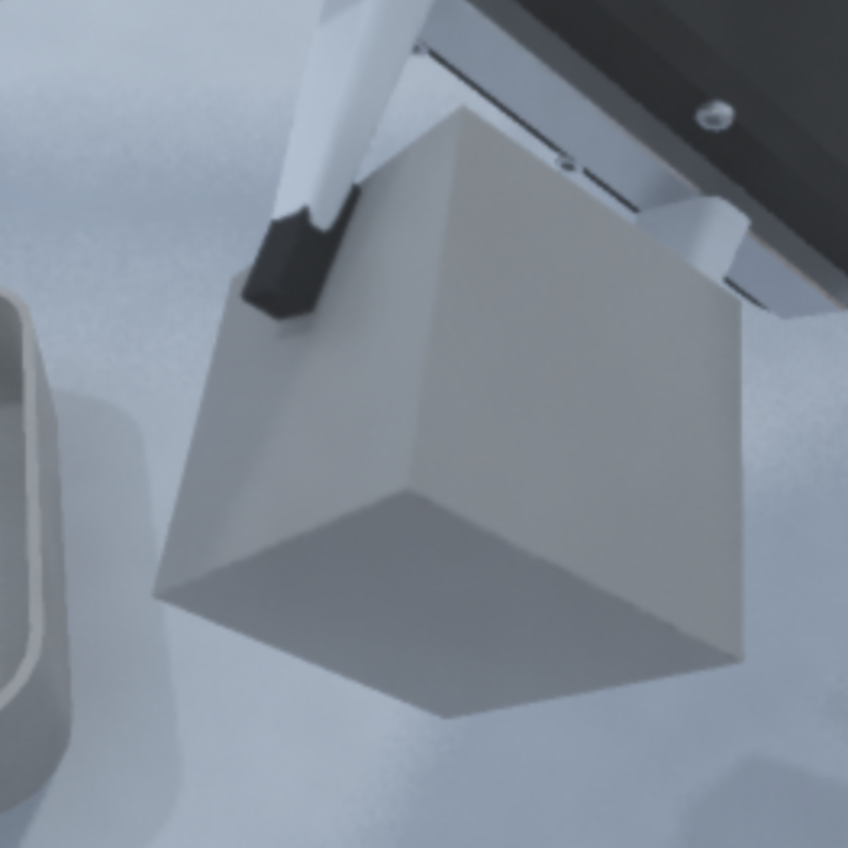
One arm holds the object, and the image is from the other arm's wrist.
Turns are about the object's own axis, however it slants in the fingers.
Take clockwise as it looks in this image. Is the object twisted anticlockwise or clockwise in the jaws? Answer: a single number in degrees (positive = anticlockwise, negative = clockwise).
1
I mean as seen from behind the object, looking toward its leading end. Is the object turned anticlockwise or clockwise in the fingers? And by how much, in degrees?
1° clockwise
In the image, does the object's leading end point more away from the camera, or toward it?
Toward
